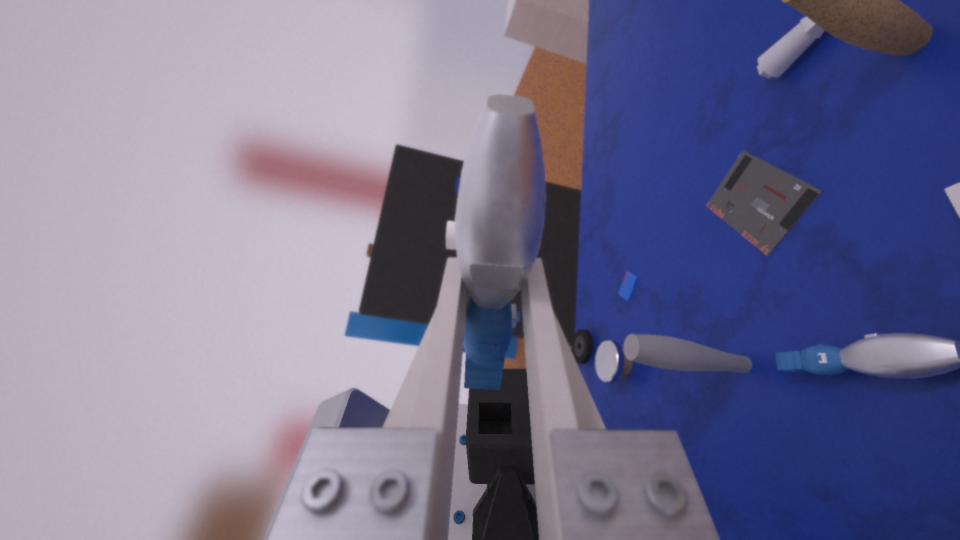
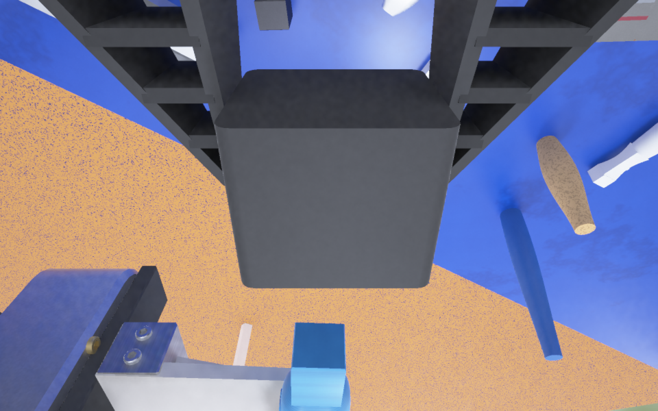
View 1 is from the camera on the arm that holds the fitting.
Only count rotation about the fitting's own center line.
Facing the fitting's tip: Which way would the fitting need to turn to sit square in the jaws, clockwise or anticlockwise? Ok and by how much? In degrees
0°

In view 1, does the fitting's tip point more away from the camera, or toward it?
away

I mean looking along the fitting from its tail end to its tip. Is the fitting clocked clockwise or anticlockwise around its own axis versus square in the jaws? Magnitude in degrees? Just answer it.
0°

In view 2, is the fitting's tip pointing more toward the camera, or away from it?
toward
